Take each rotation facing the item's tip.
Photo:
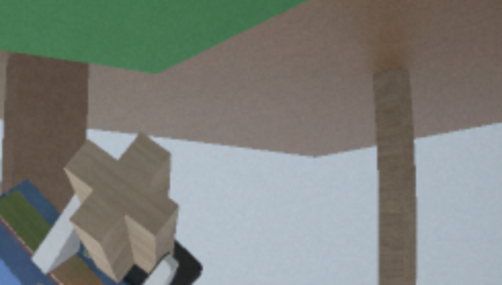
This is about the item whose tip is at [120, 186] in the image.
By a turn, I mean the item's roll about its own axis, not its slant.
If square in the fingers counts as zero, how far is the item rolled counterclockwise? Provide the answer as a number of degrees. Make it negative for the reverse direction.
9
